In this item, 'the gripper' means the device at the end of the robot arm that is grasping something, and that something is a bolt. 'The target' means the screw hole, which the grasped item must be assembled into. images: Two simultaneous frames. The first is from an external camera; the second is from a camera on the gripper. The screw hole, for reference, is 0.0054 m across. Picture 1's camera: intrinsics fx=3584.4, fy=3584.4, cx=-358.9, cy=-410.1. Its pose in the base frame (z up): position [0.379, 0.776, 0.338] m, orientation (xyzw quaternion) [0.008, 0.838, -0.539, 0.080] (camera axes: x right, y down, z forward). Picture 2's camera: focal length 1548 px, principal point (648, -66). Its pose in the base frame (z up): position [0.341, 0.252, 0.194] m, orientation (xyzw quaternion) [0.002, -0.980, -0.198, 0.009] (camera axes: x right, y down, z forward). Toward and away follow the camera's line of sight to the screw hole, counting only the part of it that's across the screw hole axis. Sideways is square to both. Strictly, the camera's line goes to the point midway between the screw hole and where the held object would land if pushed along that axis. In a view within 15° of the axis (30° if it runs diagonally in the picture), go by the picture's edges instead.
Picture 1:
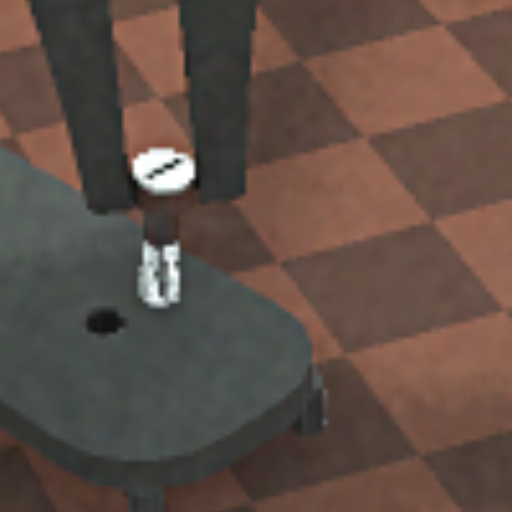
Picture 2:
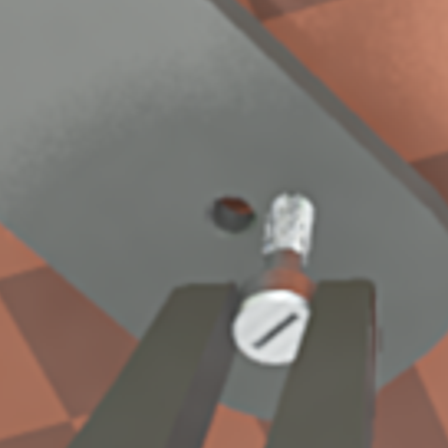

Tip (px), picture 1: (158, 296)
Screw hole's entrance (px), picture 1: (104, 320)
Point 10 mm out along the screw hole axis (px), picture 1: (98, 261)
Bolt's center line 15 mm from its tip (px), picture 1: (162, 209)
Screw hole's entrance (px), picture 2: (231, 217)
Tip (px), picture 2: (290, 210)
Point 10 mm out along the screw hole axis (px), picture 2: (211, 265)
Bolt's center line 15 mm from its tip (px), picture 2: (280, 289)
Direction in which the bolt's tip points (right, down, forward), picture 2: [-0.13, -0.43, 0.89]
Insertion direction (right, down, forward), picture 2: [-0.02, -0.39, 0.92]
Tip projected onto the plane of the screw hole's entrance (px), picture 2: (293, 202)
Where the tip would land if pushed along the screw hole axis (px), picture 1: (159, 307)
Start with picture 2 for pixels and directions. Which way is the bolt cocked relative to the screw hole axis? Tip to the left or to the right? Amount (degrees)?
Left, 7 degrees
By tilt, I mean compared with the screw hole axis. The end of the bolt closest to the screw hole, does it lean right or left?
It leans left.
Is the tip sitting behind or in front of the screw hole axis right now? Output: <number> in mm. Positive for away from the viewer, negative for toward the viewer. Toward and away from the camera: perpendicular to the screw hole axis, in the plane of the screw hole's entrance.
-4.9
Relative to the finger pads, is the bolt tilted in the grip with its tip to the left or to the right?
Left
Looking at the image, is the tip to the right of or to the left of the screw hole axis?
Right
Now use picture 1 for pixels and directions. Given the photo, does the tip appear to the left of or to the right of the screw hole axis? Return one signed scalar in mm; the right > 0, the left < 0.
7.8
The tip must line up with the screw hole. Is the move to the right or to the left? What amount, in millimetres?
Left, 7.8 mm
